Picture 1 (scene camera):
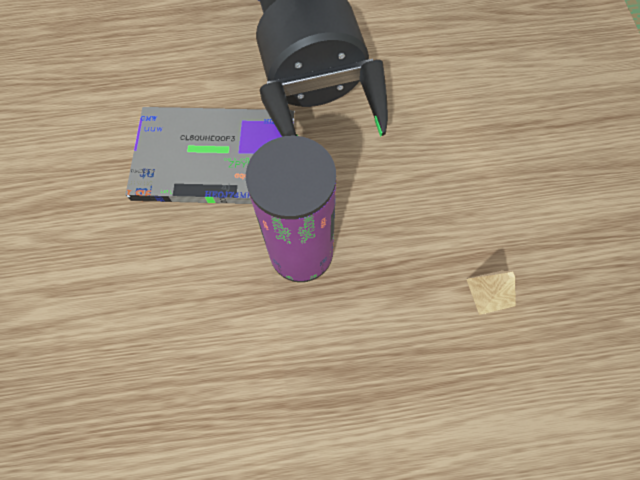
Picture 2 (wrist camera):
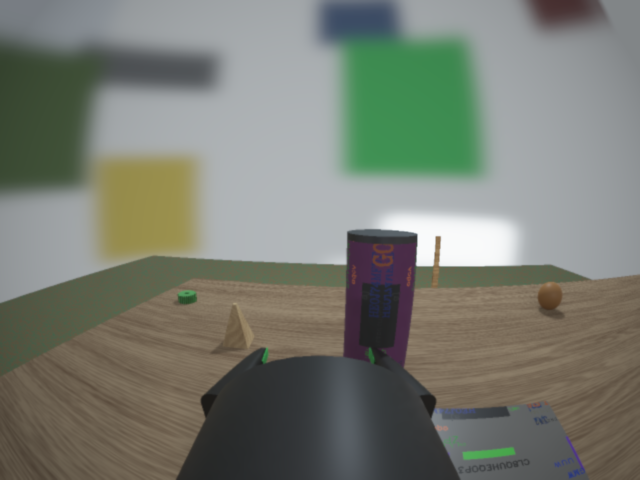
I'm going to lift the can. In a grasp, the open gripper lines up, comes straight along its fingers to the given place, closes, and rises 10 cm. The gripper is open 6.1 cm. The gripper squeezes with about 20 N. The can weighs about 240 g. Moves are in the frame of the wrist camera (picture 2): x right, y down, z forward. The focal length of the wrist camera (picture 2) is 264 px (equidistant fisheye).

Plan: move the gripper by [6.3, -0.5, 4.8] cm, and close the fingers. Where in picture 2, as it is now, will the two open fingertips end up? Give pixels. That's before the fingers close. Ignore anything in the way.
[361, 321] and [433, 317]

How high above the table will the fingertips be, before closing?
6.5 cm

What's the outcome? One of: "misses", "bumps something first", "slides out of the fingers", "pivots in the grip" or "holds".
bumps something first

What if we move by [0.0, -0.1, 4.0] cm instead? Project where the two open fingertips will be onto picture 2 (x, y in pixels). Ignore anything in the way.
[278, 329] and [359, 329]

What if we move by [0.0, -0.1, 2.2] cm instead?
[274, 337] and [363, 337]

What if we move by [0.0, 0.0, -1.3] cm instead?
[264, 360] and [372, 360]

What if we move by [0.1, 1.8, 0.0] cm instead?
[271, 376] and [368, 376]

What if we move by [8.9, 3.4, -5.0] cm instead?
[433, 439] and [522, 413]

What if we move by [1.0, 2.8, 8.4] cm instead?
[297, 343] and [362, 342]

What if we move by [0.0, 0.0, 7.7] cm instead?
[284, 316] and [353, 316]

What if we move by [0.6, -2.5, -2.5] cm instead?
[267, 326] and [390, 325]
